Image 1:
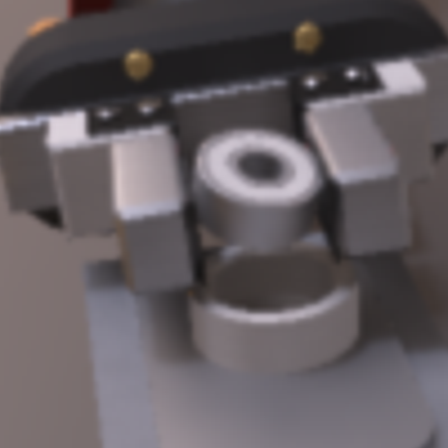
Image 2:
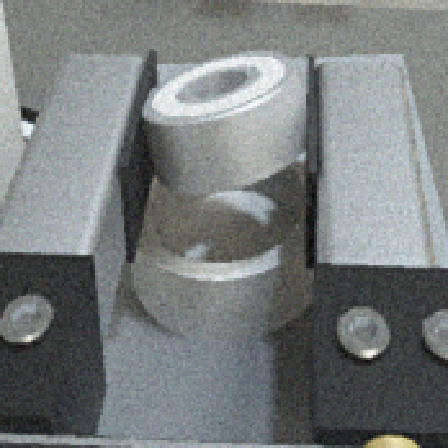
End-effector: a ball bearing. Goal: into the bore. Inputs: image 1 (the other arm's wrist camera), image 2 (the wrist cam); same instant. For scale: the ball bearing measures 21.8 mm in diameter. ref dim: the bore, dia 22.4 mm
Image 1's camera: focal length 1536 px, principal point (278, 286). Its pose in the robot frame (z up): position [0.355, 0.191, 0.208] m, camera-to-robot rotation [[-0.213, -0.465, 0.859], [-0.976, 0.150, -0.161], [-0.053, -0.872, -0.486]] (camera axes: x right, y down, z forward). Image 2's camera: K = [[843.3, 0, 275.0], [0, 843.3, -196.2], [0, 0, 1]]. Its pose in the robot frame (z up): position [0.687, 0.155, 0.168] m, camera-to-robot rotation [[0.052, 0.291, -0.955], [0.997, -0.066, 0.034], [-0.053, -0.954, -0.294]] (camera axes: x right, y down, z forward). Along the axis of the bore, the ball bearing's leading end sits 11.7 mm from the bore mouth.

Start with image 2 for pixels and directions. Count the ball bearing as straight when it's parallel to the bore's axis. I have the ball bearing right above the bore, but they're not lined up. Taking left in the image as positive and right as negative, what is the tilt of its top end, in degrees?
9°
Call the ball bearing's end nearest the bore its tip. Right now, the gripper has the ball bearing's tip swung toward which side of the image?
Right
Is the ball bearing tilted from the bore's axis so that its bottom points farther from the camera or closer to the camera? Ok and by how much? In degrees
Closer, 15°
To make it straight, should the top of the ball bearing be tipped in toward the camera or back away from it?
It should be tipped 15 degrees in toward the camera.
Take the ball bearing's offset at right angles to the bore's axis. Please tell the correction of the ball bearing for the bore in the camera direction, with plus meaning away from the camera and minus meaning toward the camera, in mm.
+4.9 mm
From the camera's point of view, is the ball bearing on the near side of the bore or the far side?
The near side.
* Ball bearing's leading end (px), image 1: (252, 209)
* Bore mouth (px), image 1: (272, 279)
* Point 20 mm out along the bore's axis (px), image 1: (265, 175)
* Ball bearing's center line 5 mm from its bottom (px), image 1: (257, 186)
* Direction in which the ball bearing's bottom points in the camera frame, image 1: [-0.17, 0.74, 0.65]
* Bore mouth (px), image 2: (227, 195)
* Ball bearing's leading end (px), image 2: (234, 149)
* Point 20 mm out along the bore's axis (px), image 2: (217, 76)
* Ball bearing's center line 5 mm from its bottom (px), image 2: (226, 114)
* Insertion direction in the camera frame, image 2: [0.05, 0.95, 0.29]
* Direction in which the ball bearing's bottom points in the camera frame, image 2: [0.24, 0.97, 0.05]
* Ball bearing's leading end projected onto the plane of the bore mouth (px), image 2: (240, 219)
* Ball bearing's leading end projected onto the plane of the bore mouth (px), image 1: (256, 268)
